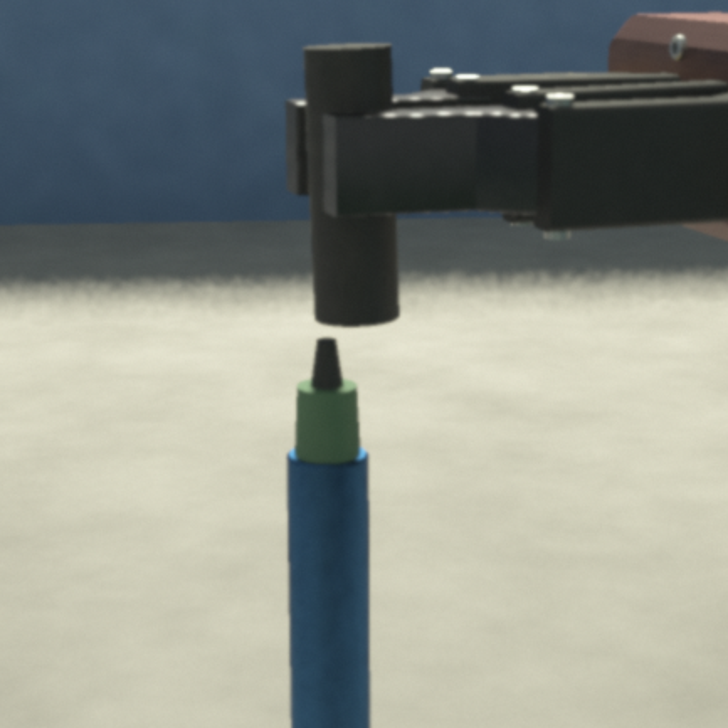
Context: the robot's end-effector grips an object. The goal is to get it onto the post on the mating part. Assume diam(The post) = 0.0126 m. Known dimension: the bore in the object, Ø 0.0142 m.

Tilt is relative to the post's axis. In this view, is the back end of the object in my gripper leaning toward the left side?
Yes
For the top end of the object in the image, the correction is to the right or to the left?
right
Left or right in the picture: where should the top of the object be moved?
Right
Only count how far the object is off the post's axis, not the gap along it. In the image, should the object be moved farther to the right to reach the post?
No
